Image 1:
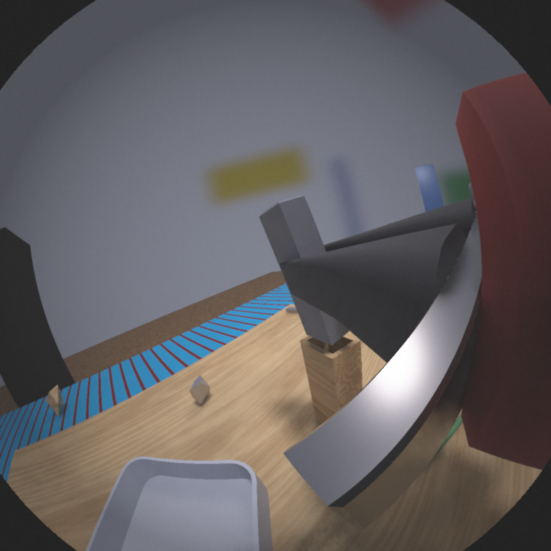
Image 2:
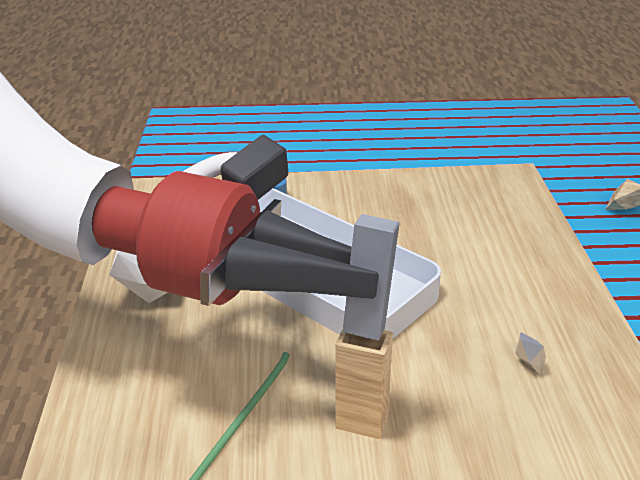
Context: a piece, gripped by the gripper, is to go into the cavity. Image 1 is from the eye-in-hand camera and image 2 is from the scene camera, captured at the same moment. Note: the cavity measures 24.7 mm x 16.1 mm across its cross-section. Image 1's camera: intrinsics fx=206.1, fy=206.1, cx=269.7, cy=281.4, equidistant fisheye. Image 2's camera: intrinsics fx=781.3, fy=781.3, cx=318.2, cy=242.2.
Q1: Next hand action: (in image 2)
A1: Swing the piece's top 4.6° left and 7.4° to the near side, pivoting on its tip. Move the piece 0.6 mm right and 0.8 mm to the near side. Then push it straight in.
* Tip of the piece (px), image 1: (328, 334)
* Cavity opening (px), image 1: (329, 340)
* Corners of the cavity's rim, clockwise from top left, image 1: (306, 340), (325, 329), (353, 340), (332, 353)
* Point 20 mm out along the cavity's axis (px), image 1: (324, 309)
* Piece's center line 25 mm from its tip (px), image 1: (314, 295)
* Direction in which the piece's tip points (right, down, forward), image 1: [0.38, 0.90, 0.20]
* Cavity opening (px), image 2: (364, 338)
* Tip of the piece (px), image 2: (363, 331)
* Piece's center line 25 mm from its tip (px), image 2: (368, 296)
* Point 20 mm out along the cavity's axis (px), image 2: (365, 313)
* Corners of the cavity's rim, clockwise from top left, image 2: (349, 326), (386, 334), (380, 350), (341, 342)
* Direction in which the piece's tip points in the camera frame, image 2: [-0.08, 0.89, 0.46]
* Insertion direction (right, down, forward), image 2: [0.01, 0.83, 0.56]
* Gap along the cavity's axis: 5.1 mm
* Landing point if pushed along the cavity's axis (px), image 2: (363, 337)
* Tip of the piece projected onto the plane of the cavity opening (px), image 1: (329, 341)
